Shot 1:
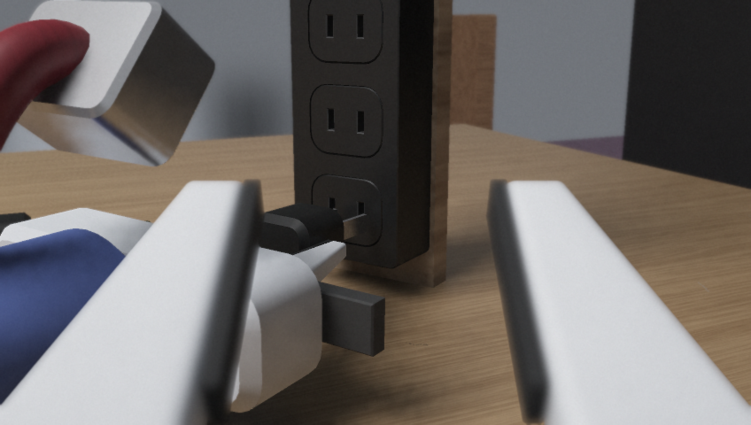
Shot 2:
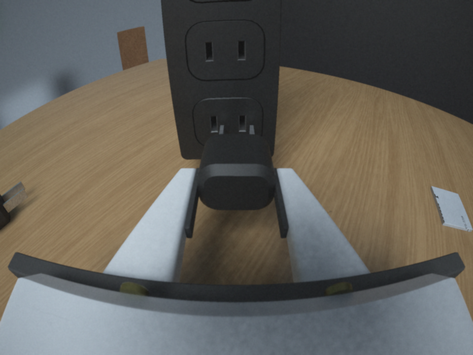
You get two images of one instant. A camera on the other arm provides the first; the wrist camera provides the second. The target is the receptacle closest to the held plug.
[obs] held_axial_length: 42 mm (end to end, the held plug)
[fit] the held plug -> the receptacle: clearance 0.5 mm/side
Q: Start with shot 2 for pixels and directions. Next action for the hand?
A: Move the held plug 4.0 mm to the left and 2.2 mm toward the viewer. Then slide it straight in.
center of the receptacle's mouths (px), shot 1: (345, 210)
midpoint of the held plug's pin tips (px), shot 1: (350, 219)
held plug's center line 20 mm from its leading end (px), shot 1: (316, 231)
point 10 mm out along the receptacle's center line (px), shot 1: (329, 216)
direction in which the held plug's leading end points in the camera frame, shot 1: [0.54, -0.18, 0.82]
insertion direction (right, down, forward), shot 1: [0.54, -0.20, 0.82]
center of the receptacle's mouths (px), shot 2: (228, 123)
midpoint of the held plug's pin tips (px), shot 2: (236, 131)
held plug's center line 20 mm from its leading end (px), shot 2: (236, 155)
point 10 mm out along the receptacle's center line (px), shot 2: (227, 134)
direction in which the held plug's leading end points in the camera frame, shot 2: [0.00, -0.61, 0.80]
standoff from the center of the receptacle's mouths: 2.7 mm
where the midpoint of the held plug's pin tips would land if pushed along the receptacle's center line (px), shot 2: (236, 128)
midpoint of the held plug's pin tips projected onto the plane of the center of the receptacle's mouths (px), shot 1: (354, 218)
